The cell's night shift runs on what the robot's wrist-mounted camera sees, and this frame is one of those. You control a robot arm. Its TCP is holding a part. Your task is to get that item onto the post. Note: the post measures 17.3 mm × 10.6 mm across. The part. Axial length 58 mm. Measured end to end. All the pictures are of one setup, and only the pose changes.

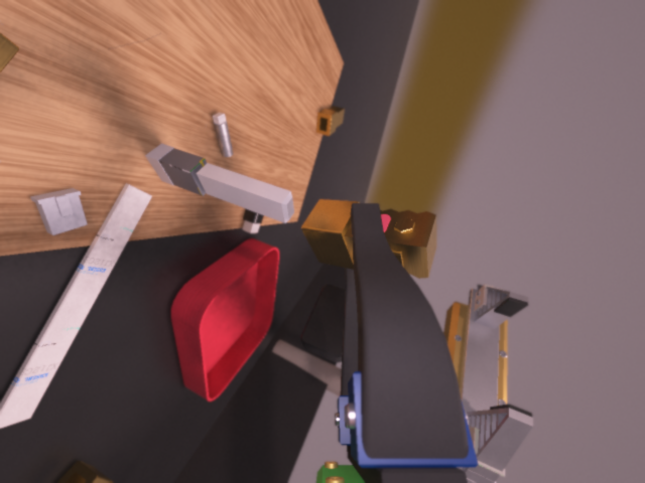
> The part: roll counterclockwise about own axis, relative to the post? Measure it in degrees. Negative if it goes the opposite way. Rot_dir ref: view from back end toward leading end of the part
0

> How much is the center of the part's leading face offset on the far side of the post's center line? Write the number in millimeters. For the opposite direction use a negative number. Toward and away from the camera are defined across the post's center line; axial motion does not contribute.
-4.3

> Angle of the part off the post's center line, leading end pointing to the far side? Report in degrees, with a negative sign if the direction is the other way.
17
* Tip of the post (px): [290, 208]
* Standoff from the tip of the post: 22.4 mm

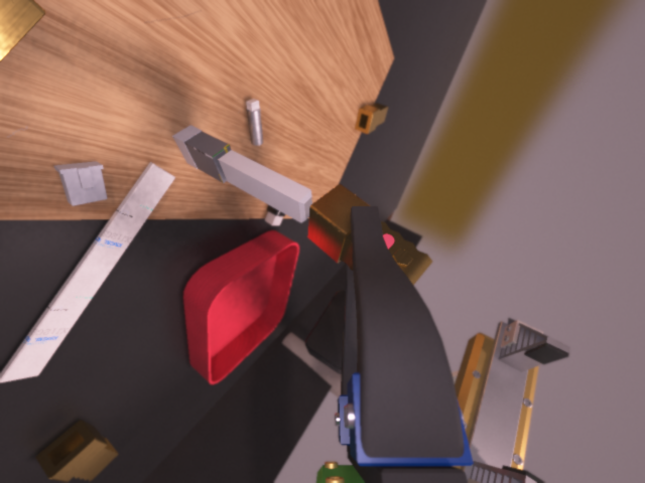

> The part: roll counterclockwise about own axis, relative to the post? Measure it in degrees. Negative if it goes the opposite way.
-1

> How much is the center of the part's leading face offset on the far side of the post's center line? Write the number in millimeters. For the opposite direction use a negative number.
1.4

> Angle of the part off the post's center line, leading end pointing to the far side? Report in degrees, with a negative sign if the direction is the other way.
1
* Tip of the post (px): [308, 208]
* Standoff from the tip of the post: 7.8 mm

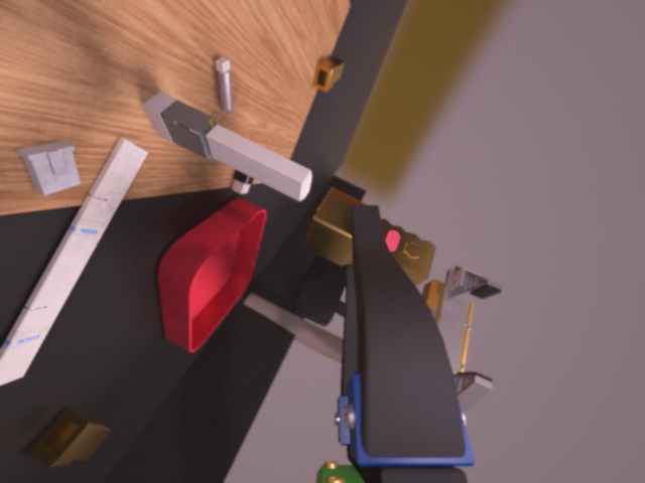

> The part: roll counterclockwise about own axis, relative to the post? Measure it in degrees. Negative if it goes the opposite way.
-5

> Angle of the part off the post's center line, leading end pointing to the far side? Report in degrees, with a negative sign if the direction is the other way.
0
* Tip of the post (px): [307, 187]
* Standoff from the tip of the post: 14.7 mm

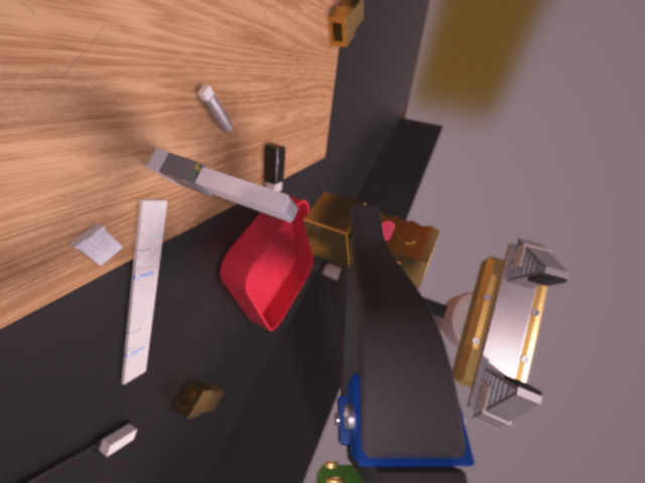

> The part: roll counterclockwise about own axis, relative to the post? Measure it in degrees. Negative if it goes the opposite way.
-24

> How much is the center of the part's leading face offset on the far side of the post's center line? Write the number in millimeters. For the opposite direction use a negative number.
-0.6

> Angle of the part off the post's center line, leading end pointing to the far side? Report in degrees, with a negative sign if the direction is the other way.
6
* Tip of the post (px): [292, 210]
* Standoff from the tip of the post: 17.6 mm

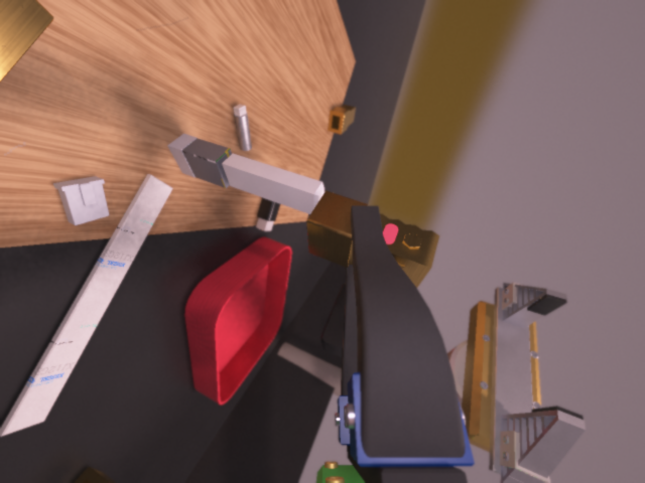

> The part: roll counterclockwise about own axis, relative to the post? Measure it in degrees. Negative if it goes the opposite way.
1

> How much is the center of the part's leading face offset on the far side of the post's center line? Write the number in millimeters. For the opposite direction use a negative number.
-8.8

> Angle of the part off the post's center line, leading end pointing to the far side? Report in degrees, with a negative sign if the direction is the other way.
0
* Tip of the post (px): [321, 200]
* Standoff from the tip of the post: 4.5 mm

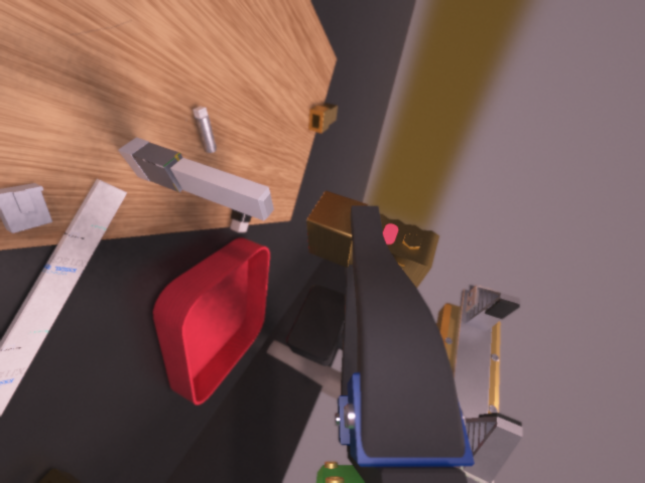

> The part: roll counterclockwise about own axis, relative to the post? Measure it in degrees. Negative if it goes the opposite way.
0

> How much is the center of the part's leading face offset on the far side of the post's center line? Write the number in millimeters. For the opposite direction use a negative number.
0.0

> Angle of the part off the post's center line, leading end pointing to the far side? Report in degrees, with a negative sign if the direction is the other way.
0
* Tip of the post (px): [269, 205]
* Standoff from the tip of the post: 29.6 mm
